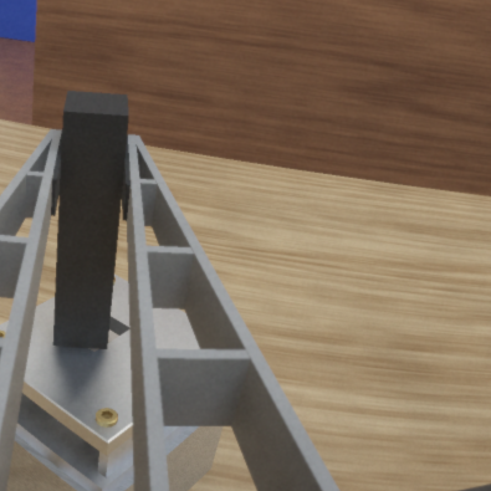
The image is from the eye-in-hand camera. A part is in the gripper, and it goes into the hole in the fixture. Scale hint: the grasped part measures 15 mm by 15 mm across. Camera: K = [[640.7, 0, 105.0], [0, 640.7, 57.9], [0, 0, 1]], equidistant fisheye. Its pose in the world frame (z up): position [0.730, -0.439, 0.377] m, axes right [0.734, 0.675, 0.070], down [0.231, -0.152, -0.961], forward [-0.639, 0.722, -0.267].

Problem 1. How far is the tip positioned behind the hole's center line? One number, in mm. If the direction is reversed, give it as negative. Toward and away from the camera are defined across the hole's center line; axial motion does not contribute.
-3.6

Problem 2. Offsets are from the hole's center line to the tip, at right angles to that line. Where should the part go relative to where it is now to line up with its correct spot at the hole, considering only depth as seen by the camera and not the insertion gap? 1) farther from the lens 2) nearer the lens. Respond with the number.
1

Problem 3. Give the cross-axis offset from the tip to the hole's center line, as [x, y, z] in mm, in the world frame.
[0.2, 4.9, 0.0]

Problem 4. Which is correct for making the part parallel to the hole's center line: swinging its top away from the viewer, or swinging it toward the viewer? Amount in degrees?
0.0°

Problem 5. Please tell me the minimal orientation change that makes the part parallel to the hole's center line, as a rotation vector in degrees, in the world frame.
[0, 0, 0]

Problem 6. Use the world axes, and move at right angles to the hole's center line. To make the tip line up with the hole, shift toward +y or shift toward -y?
+y

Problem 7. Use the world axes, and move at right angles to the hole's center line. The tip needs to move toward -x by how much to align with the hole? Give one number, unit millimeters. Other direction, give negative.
-0.2

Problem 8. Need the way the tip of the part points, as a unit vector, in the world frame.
[0.00, 0.00, -1.00]
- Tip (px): (81, 330)
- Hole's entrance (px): (93, 327)
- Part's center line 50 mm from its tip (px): (91, 177)
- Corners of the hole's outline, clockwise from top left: (55, 325), (92, 304), (131, 328), (94, 352)
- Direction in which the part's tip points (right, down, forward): [-0.07, 0.96, 0.27]
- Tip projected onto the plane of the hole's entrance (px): (81, 334)
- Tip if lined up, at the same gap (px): (93, 324)
